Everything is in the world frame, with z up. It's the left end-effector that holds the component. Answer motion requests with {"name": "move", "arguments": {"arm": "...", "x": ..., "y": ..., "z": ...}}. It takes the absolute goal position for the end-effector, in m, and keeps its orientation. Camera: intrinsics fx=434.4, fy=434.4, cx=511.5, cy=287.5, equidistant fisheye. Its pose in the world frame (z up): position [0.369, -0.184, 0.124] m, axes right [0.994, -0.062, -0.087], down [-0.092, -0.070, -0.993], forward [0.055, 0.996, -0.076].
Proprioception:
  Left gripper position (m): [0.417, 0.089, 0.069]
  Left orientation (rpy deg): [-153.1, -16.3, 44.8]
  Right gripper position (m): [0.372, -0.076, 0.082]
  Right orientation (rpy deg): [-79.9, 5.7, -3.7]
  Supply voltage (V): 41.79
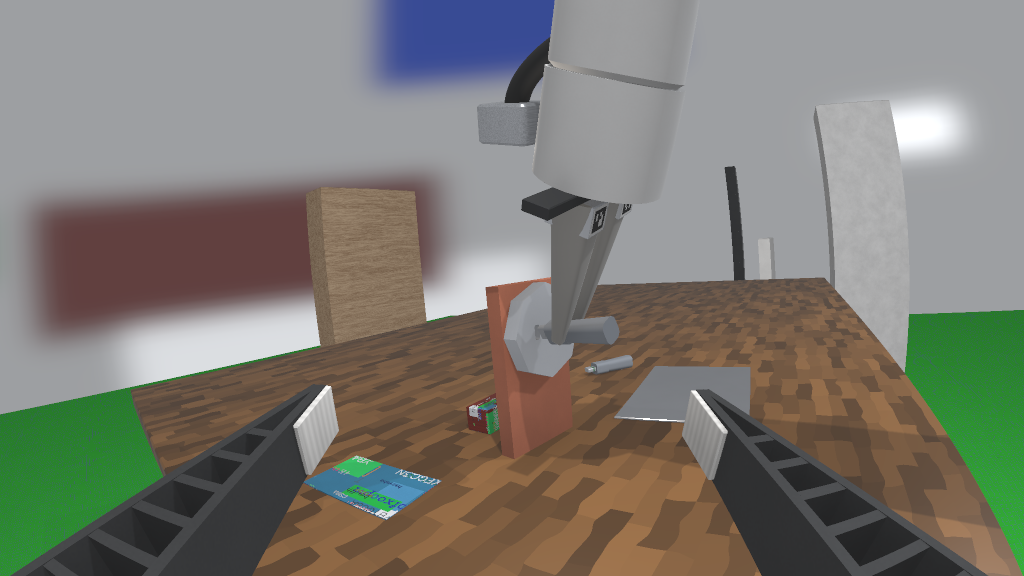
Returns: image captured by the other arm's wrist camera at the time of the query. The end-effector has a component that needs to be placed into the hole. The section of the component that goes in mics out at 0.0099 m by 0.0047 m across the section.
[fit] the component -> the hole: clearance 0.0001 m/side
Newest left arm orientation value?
[-153.1, -16.3, 44.8]
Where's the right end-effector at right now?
[0.372, -0.076, 0.082]
